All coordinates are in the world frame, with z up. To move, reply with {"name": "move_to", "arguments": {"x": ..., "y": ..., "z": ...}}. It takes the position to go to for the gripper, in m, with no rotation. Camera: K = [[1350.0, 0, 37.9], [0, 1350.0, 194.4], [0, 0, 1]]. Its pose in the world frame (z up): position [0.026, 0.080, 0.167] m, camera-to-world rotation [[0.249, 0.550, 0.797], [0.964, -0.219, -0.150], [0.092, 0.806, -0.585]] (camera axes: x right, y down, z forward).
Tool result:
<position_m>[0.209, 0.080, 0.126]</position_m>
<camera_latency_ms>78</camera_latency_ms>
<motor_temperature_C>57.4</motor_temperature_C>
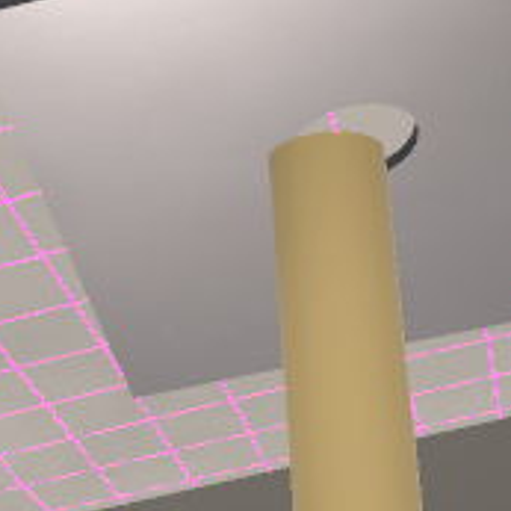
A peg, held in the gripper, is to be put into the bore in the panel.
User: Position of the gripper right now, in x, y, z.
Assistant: [0.209, 0.080, 0.126]

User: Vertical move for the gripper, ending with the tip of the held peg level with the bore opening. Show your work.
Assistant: Now at [0.209, 0.080, 0.126]
Move by [0.000, 0.000, -0.006]
x: 0.209 + 0.000 = 0.209
y: 0.080 + 0.000 = 0.080
z: 0.126 - 0.006 = 0.120
Answer: {"name": "move_to", "arguments": {"x": 0.209, "y": 0.080, "z": 0.120}}
